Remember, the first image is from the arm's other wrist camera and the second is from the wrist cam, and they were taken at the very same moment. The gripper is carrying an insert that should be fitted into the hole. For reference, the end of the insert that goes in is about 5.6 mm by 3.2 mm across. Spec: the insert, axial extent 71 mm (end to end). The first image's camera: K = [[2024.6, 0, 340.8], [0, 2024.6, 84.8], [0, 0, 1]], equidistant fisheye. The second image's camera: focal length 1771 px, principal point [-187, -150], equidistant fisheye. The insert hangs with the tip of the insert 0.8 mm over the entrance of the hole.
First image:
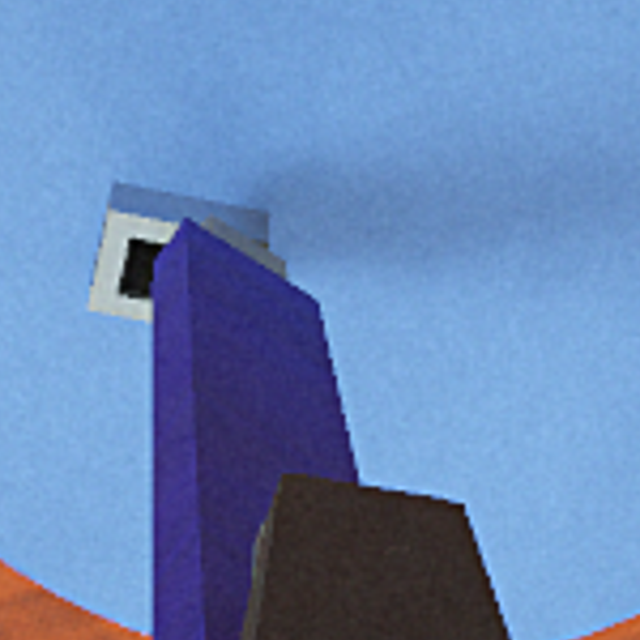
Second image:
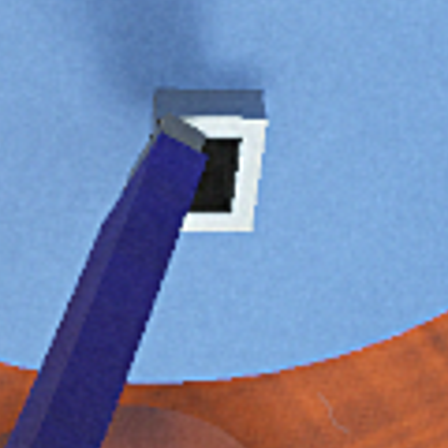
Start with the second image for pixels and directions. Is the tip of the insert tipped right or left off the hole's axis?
Right

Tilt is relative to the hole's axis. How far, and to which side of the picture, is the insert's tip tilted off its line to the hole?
16° to the right

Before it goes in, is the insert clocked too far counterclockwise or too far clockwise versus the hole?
clockwise

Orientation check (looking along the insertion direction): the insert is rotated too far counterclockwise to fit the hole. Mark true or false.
False

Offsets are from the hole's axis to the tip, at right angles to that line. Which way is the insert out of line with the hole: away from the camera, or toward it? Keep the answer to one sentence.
It is out of line toward the camera.

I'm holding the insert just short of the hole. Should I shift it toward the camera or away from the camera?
I should shift it away from the camera.
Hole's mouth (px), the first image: [177, 276]
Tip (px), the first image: [233, 256]
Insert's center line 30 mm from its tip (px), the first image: [254, 445]
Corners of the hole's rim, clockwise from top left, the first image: [133, 241], [233, 261], [220, 311], [121, 292]
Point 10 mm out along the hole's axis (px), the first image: [170, 371]
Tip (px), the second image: [169, 148]
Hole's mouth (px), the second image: [205, 175]
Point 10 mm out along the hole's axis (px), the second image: [216, 266]
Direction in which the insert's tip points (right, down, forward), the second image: [0.38, -0.44, 0.82]
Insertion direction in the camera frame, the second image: [0.11, -0.45, 0.88]
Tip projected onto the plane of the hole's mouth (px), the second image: [169, 141]
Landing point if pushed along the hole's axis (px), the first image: [233, 248]
